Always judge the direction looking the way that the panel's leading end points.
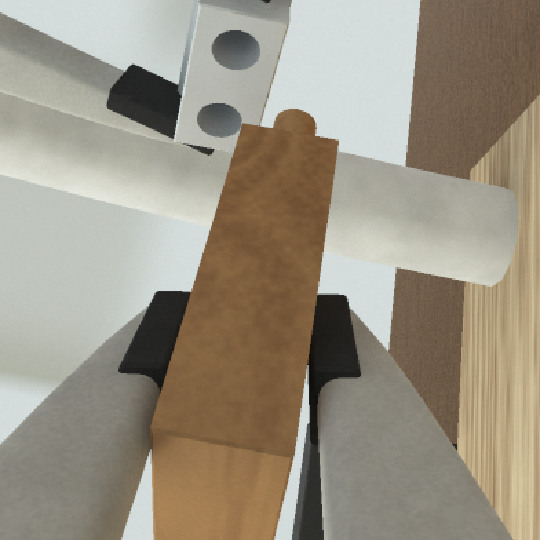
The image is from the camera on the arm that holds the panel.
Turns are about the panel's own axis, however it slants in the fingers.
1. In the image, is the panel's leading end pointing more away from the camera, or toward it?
Away
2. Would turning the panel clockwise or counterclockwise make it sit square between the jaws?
Counterclockwise
